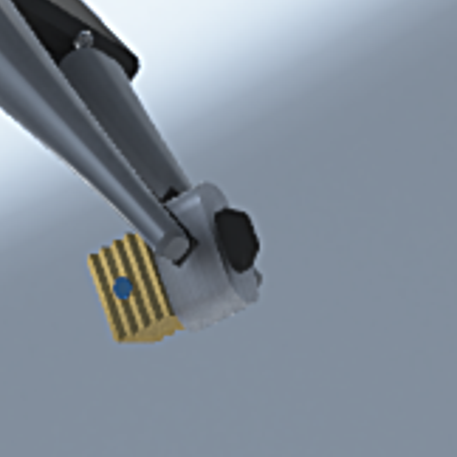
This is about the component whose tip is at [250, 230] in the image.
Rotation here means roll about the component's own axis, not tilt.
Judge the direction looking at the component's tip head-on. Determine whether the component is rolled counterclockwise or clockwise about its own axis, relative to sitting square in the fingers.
Counterclockwise
